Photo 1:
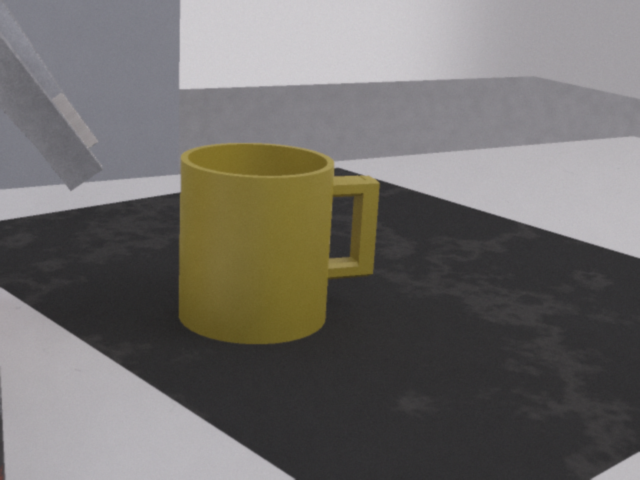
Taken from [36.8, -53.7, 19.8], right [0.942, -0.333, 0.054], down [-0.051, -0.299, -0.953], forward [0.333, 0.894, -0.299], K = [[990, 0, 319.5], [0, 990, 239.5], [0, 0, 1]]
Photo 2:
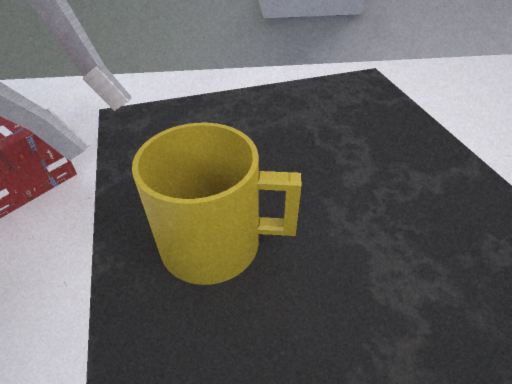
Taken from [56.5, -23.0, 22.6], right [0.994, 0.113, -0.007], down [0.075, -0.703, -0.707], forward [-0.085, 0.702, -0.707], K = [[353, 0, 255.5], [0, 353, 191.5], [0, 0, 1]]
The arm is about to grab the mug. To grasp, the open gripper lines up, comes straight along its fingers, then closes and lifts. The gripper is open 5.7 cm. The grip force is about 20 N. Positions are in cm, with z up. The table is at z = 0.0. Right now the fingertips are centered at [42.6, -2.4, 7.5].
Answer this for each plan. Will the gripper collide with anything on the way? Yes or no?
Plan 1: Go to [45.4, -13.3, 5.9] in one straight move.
No
